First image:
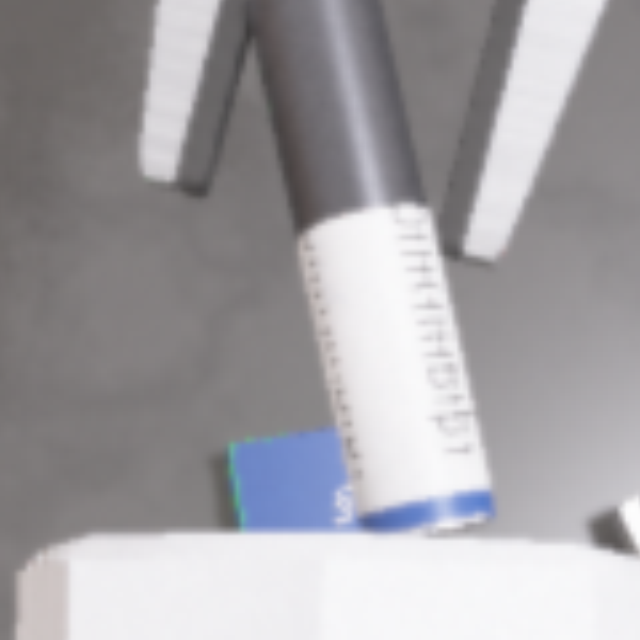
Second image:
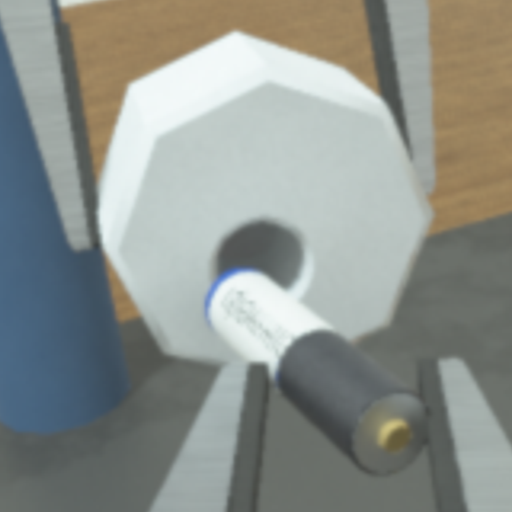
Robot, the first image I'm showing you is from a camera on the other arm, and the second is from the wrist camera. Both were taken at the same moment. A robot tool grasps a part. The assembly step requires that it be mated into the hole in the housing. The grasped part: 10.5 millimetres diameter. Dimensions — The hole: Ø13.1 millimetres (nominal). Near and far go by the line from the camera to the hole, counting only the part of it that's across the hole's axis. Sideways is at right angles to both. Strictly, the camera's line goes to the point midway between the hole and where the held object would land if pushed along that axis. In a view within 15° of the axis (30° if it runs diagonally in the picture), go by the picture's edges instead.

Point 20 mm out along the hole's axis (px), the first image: [382, 296]
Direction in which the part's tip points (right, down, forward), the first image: [0.21, 0.98, -0.05]
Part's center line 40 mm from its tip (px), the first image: [320, 36]
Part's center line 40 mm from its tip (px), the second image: [374, 419]
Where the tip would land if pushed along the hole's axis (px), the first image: [430, 564]
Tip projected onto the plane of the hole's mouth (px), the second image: [235, 296]
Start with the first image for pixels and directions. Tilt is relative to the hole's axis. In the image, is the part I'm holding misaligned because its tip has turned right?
Yes
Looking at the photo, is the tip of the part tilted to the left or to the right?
To the right.
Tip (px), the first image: [430, 534]
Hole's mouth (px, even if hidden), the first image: [376, 560]
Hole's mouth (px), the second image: [261, 267]
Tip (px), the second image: [238, 302]
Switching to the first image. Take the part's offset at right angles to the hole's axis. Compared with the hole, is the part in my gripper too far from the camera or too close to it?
It's too far from the camera.
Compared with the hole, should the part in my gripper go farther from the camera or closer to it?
It should go closer to the camera.
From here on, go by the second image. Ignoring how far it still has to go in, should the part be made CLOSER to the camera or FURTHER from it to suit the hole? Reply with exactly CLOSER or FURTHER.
CLOSER
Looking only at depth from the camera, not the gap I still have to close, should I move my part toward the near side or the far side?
Toward the near side.
